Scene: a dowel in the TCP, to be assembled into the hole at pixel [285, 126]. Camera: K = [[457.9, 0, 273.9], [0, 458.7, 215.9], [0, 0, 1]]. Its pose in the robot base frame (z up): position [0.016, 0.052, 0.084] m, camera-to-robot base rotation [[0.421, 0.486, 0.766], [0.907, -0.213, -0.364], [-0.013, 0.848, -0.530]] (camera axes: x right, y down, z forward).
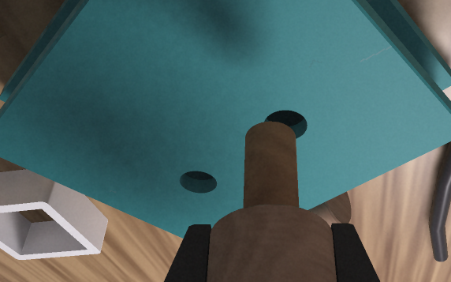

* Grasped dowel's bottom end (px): [270, 139]
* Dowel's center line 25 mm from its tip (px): [271, 273]
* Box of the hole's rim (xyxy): [263, 110, 307, 140]
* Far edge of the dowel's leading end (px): [270, 155]
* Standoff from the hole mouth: 12.7 mm
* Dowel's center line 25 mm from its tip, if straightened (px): [267, 273]
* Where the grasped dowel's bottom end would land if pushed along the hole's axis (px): [271, 87]
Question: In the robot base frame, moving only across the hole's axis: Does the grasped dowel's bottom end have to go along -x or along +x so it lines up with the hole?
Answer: +x
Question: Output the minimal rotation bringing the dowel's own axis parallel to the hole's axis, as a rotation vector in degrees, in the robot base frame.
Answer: [1, -1, 0]
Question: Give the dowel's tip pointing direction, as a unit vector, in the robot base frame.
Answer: [-0.01, -0.02, -1.00]
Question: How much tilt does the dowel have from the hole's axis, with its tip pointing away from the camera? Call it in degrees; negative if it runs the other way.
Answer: 0
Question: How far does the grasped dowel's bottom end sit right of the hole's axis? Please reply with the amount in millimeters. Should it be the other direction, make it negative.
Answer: -2.7
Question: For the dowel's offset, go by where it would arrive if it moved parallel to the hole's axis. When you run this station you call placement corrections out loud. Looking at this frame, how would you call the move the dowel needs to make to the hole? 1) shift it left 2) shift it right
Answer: 2
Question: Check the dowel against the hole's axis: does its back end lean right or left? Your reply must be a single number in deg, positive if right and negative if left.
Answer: 1
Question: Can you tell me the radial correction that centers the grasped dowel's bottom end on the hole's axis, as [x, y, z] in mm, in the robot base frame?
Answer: [10.4, -1.8, 0.0]
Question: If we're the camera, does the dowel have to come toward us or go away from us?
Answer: away from us
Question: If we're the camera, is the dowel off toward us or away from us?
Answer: toward us
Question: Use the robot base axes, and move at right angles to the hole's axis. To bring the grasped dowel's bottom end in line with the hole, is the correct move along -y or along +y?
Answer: -y
